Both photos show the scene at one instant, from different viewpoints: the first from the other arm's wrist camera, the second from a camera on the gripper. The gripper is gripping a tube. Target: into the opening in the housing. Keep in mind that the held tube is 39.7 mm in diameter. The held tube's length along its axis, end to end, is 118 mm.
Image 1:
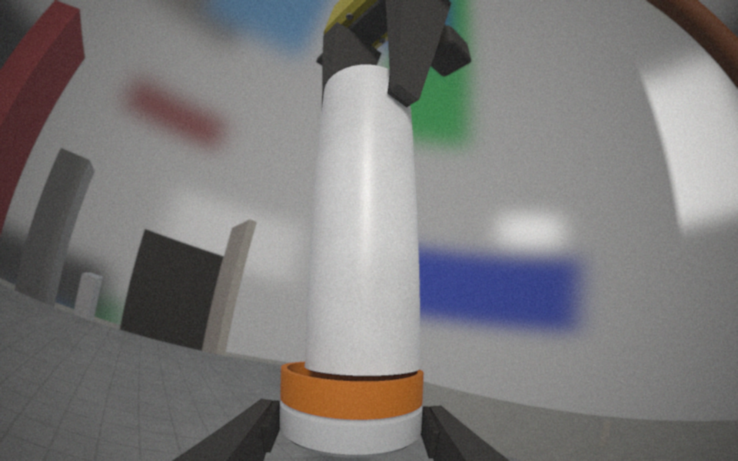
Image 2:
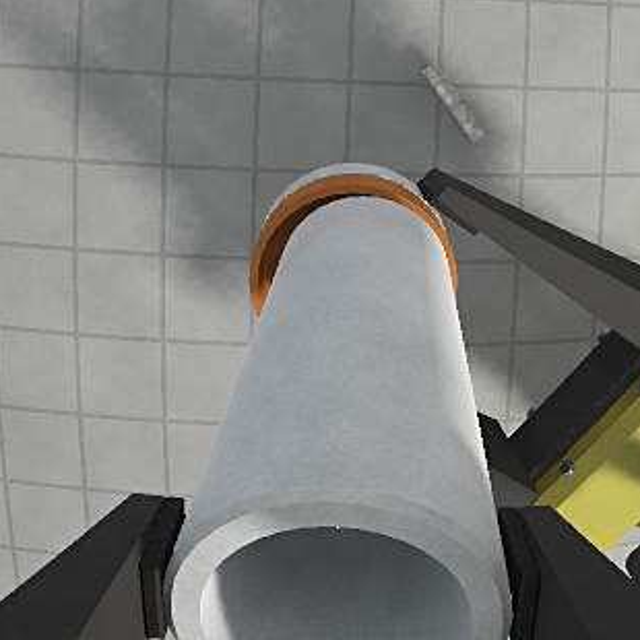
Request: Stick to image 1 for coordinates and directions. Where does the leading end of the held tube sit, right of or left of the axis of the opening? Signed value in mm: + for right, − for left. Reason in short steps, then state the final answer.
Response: Tip at [362, 368], opening at [352, 369]
Gap along the axis ≈ 0.9 mm
Pushed straight in, it lands at [362, 370]
Its miss has a component of 10.0 px right
Scale that way ≈ 2.88 px/mm
Offset = 10.0 / 2.88 = 3.5 mm
Final answer: 3.5
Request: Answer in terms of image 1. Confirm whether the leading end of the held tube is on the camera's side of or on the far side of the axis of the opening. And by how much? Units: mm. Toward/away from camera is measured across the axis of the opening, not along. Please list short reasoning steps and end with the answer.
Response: Image 1: tip at [362, 368], opening at [352, 369]
Image 2: tip at [364, 276], opening at [353, 284]
Let g be the gap along the axis, d the offset away from image 1's camera, and s the offset to the right in image 1
s ≈ 3.5 mm
In image 1 it looks 0.8 mm out along the axis: 0.99 g + 0.15 d = 0.8
In image 2 it looks 2.6 mm across the axis (right is positive): -0.77 d + 0.63 s = 2.6
Solving: g = 0.9 mm, d = -0.5 mm
Final answer: Camera's side, 0.5 mm
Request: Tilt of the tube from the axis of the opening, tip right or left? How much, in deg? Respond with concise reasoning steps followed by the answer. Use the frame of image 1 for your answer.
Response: Tip at [362, 368]
50 mm back along its center line: [364, 231]
If it were straight, that would be at [367, 229]
The difference has a component of 2.9 px left
At about 2.69 px/mm, that's 2.9 / 2.69 = 1.1 mm
Its rear end leans asin(1.1 / 50) = 1° that way, so its tip points right
Final answer: Right, 1 deg
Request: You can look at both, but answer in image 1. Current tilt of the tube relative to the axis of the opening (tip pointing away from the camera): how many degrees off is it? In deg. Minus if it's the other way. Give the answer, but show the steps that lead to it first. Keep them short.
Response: If it were straight, the tube would be seen about 82° from end-on
It's seen about 84° from end-on
Its rear end leans 84 - 82 = 2° away from the camera, so its tip points towards the camera
Final answer: -2
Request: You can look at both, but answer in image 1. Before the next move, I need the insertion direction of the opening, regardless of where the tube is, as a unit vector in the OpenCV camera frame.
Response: [-0.03, 0.96, -0.28]
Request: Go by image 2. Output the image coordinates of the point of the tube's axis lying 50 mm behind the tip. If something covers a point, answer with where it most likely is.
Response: [356, 371]
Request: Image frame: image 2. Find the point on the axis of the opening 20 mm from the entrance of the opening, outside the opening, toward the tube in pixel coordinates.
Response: [352, 317]
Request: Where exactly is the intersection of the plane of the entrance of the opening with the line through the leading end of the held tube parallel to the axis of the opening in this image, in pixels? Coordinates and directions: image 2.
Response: [364, 275]
